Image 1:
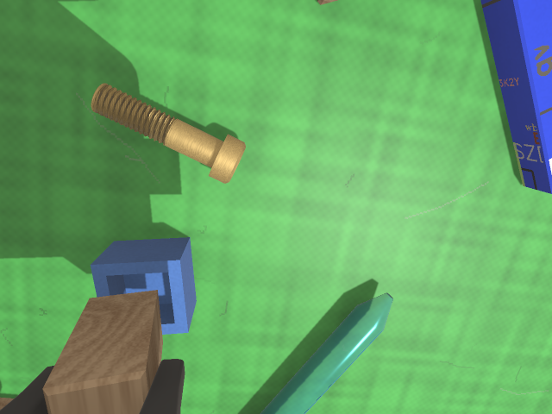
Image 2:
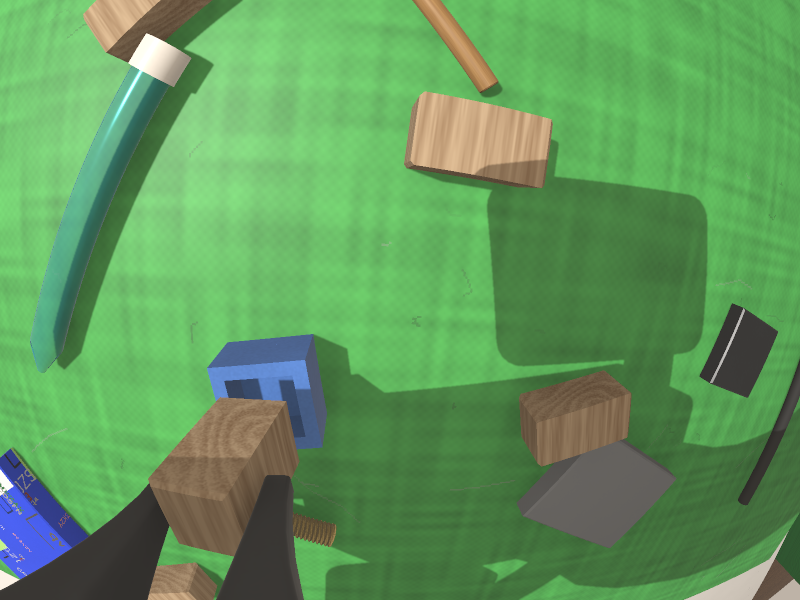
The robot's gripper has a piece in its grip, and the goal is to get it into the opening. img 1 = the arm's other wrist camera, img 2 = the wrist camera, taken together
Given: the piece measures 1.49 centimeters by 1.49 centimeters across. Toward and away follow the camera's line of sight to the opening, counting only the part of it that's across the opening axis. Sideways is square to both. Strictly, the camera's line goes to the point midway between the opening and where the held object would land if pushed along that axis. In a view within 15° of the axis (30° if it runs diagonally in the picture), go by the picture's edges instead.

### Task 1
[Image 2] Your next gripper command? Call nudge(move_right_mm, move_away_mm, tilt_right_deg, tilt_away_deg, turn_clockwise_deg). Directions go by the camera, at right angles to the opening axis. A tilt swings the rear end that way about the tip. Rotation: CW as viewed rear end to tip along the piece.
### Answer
nudge(-0.6, 0.5, 8, -6, -2)
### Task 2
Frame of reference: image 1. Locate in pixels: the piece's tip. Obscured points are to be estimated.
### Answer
[128, 319]
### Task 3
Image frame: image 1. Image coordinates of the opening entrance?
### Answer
[141, 300]
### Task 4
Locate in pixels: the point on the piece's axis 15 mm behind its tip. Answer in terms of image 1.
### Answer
[116, 362]
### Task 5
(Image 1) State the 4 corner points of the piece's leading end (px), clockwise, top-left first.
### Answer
[94, 298], [154, 291], [159, 337], [102, 346]
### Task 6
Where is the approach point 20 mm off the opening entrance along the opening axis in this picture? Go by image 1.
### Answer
[112, 354]
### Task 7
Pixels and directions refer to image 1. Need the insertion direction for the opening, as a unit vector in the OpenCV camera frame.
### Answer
[-0.09, -0.29, 0.95]
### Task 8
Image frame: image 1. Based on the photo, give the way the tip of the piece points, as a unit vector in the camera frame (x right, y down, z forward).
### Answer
[-0.26, -0.26, 0.93]
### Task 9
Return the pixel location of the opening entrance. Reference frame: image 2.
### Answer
[265, 409]
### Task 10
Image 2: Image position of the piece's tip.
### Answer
[260, 428]
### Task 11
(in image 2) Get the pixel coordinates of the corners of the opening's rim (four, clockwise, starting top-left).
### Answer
[224, 380], [292, 375], [305, 436], [241, 440]
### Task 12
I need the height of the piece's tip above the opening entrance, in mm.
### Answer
7.9
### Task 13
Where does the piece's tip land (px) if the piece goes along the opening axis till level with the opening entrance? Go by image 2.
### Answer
[268, 409]
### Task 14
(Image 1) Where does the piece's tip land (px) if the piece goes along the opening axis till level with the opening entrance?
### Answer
[138, 301]
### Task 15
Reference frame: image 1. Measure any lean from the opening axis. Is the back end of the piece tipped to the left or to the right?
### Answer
right
